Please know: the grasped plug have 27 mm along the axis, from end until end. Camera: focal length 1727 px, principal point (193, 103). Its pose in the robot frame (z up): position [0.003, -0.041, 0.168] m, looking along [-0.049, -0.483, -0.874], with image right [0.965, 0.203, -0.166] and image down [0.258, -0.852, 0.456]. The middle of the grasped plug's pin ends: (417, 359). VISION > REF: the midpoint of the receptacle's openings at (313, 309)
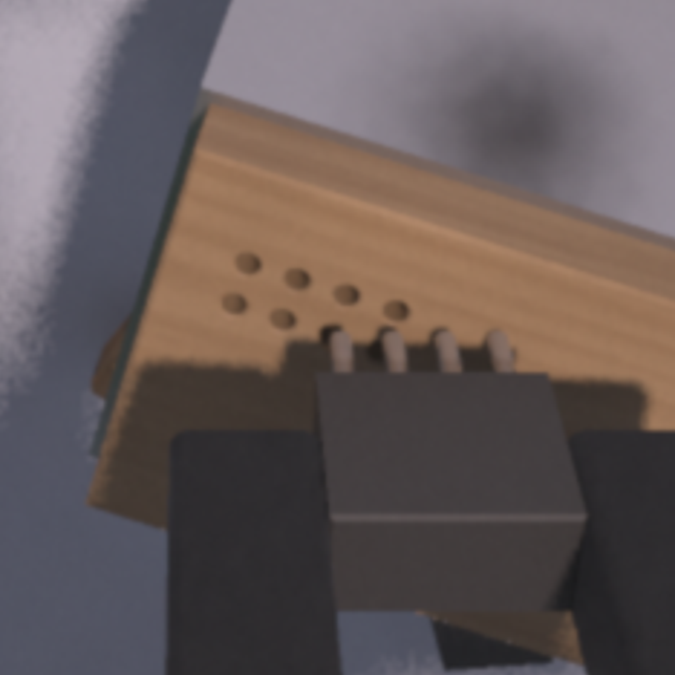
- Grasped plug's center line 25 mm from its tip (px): (449, 546)
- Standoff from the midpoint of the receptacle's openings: 1.7 mm
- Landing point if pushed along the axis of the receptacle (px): (418, 349)
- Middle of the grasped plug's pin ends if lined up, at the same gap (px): (312, 319)
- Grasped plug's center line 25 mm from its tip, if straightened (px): (401, 531)

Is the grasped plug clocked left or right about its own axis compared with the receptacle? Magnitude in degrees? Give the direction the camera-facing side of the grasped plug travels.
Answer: Left, 15°

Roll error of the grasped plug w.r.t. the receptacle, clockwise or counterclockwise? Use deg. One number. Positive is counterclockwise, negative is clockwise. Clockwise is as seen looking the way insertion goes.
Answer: 15

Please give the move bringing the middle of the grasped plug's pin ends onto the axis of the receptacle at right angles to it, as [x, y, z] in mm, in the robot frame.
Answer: [-11.0, 1.3, 0.0]

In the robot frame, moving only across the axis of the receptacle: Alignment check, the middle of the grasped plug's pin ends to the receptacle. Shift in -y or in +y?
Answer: +y

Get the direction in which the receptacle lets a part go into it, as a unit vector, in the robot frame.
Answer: [0.00, 0.00, -1.00]

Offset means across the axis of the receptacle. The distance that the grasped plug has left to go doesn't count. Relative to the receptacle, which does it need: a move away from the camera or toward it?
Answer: toward

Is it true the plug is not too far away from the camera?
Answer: No

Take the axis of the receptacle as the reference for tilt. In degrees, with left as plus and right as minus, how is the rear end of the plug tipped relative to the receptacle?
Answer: -10°

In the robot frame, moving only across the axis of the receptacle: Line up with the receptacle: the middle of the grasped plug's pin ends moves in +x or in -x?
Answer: -x
